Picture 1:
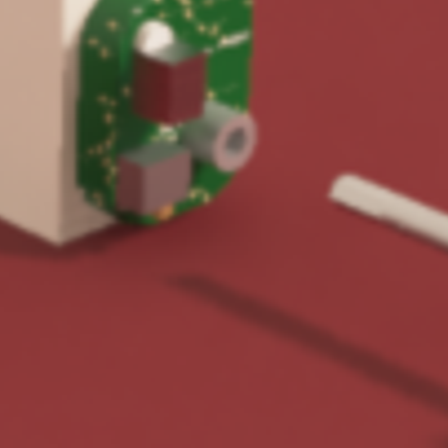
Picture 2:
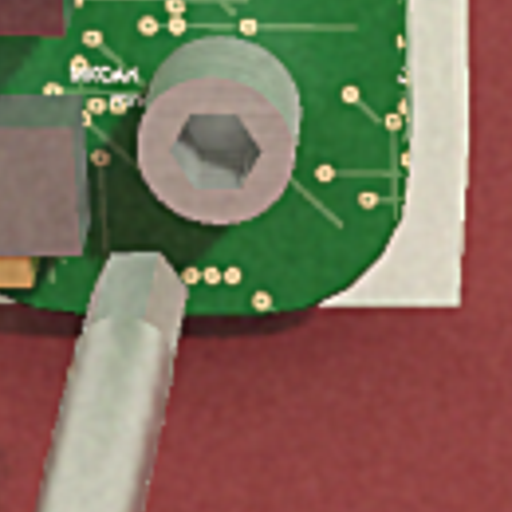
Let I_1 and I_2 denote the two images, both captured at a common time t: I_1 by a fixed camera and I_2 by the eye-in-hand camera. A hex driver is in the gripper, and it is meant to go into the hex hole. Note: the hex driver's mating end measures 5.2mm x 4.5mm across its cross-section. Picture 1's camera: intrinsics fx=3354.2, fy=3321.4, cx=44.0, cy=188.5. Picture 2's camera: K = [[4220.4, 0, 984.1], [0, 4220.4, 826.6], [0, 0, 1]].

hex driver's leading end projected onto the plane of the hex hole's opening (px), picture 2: [175, 135]
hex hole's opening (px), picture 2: [215, 151]
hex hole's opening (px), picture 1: [235, 142]
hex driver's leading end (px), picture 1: [340, 189]
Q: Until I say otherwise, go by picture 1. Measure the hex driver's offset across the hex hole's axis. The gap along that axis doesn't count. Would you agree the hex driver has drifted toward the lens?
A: Yes
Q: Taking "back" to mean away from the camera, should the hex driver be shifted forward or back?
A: back
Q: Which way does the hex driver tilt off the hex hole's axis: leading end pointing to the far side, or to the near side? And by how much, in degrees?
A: 0 deg
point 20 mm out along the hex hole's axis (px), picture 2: [189, 278]
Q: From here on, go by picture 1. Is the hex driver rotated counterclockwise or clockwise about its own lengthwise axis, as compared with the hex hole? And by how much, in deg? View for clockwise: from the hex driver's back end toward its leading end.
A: 4 deg counterclockwise
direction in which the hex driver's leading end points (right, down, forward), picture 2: [-0.08, -0.50, 0.86]
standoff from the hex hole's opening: 24.0 mm
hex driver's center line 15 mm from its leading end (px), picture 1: [416, 222]
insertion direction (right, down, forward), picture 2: [-0.08, -0.50, 0.86]
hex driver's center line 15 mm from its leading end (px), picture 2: [114, 400]
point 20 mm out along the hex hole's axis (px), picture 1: [330, 183]
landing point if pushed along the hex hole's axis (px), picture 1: [225, 140]
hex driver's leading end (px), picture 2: [140, 289]
